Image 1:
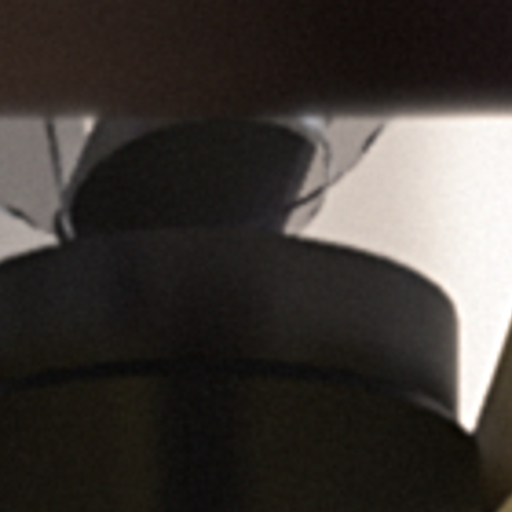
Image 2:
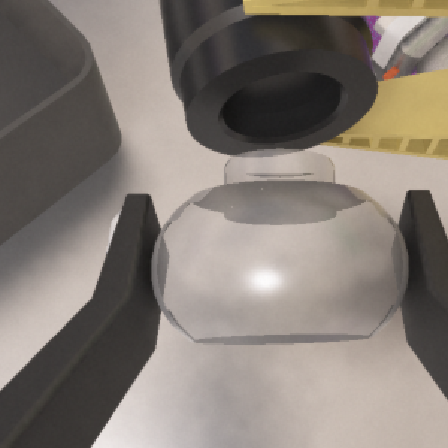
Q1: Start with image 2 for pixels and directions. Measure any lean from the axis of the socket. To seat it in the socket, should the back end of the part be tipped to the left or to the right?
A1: right
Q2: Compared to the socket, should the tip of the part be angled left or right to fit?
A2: Left.
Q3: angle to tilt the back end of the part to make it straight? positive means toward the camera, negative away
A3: +8.7°
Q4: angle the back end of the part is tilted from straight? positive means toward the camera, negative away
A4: -8.7°
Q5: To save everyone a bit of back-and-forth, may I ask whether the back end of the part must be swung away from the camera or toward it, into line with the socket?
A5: Toward
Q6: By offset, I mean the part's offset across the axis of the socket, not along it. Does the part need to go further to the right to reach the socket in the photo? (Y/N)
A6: Y
